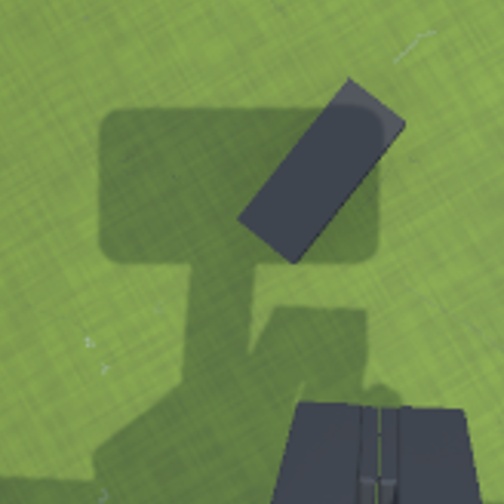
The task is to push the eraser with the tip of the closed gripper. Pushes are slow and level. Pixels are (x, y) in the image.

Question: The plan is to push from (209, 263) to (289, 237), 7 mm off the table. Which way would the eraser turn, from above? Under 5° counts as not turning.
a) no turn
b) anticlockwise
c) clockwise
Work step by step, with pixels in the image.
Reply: In the image, it goes mostly right.
The center of mass is at (322, 172).
The push's line passes below the center of mass.
Pushing right, below the center of mass, turns it counterclockwise.
Answer: b
